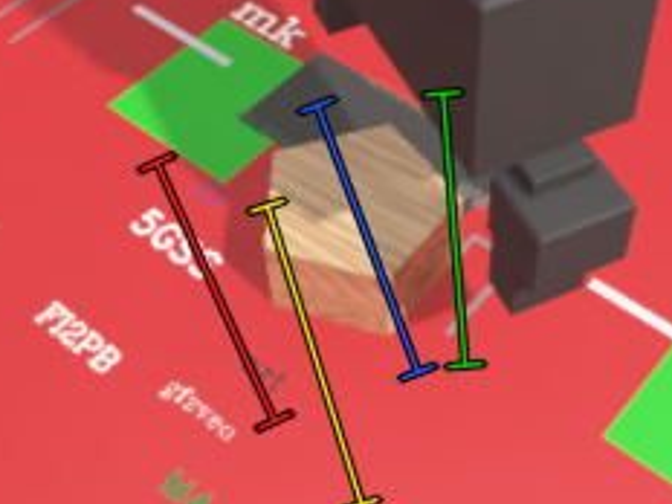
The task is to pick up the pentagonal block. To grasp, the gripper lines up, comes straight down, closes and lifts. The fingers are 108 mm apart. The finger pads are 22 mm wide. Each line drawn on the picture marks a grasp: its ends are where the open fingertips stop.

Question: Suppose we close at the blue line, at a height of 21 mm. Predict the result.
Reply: It's held firmly, and lifts cleanly.
